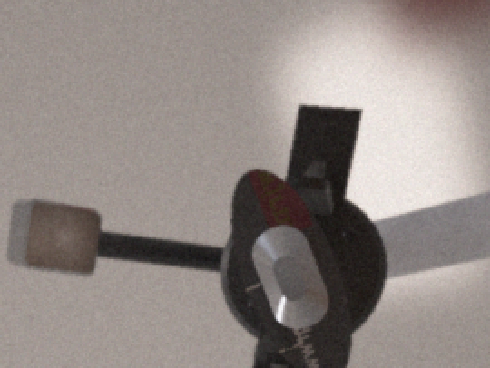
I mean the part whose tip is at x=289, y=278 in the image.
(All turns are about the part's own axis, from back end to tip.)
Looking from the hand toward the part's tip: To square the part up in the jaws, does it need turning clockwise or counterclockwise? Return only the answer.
Counterclockwise
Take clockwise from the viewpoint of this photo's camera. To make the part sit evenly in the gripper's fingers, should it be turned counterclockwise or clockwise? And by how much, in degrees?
31 deg clockwise
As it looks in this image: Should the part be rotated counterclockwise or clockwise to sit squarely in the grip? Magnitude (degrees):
31 deg clockwise
